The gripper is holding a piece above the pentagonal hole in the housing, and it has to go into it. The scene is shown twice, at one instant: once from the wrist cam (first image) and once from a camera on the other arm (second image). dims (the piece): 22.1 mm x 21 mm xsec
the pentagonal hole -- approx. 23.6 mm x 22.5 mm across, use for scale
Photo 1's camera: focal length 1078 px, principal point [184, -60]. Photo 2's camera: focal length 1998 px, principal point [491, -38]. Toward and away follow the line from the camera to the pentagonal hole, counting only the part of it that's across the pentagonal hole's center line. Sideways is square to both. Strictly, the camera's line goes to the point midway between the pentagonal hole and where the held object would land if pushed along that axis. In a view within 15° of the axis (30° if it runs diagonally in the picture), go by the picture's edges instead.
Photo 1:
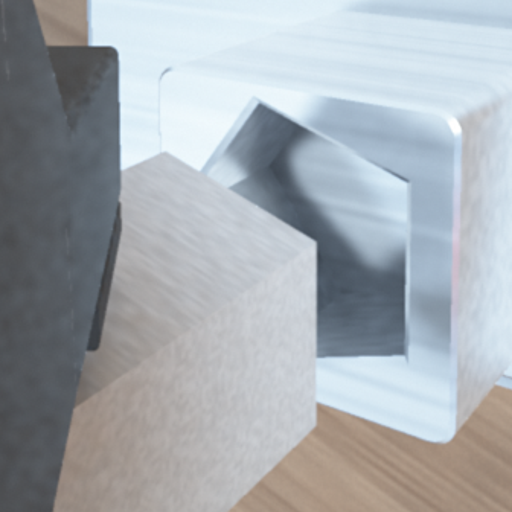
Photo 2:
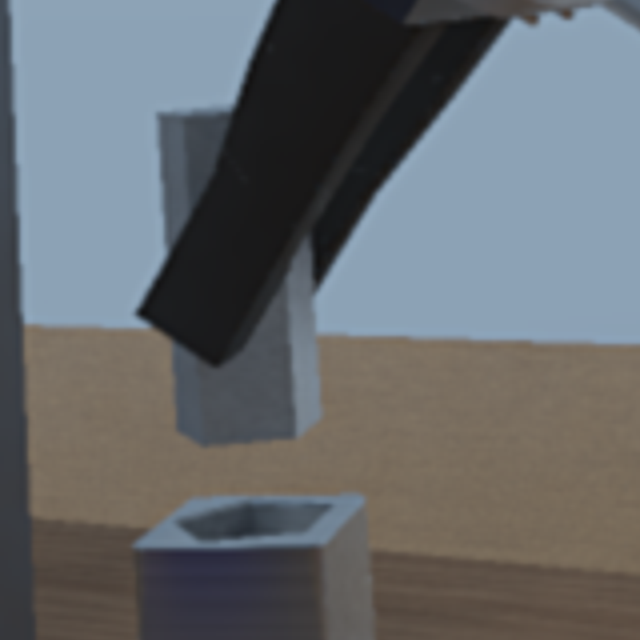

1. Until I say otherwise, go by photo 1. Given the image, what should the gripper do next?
It's lined up and straight, so guide it straight in.

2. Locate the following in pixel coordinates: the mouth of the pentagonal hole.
[293, 244]

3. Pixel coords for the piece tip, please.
[206, 300]

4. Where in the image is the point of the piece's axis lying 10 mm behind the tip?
[122, 356]

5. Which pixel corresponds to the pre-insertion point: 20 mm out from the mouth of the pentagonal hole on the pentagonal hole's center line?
[151, 339]

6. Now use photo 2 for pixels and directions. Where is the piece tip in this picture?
[249, 429]

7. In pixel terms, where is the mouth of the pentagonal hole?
[253, 519]

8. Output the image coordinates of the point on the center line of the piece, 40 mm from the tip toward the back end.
[233, 165]

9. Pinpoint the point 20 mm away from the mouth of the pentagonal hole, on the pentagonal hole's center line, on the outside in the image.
[245, 386]

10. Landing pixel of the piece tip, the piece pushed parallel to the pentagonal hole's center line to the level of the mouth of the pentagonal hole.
[255, 518]

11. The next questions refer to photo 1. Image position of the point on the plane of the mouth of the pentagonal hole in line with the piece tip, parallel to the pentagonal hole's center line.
[295, 241]

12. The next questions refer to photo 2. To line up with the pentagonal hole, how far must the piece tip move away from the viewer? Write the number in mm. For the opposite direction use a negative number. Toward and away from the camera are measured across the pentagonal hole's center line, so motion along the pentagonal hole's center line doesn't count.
0
